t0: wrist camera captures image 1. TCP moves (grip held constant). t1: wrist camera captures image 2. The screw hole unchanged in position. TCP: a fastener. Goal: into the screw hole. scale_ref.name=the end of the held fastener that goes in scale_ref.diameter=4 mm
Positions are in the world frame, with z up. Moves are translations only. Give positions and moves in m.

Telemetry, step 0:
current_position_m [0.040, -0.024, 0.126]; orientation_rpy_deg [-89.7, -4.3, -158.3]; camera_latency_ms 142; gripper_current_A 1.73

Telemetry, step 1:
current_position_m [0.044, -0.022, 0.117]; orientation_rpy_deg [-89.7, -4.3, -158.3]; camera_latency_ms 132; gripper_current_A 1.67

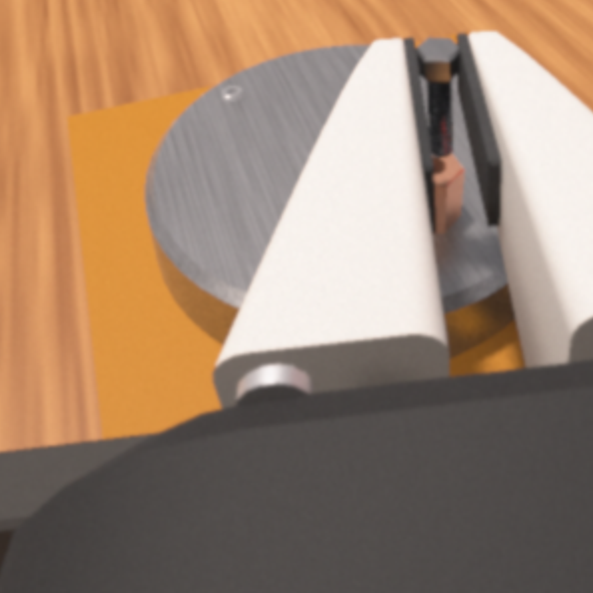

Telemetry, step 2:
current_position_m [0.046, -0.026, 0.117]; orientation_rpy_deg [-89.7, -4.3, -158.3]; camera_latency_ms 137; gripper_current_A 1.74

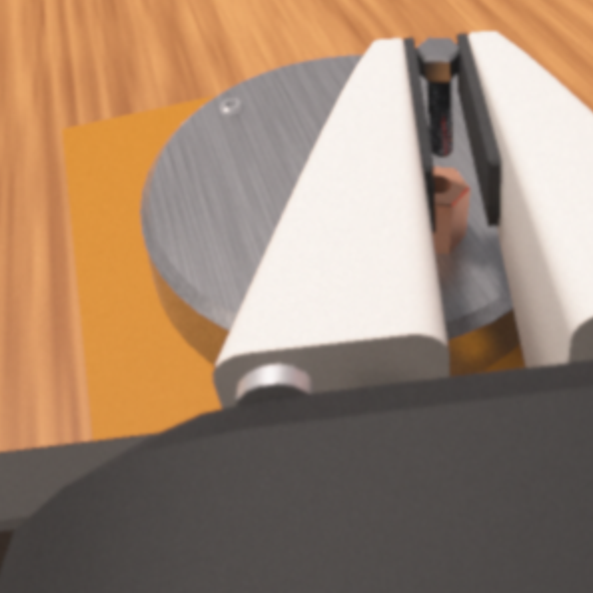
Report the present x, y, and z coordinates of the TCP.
[0.046, -0.026, 0.117]
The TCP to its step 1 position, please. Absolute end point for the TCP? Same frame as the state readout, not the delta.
[0.044, -0.022, 0.117]
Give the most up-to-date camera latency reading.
137 ms
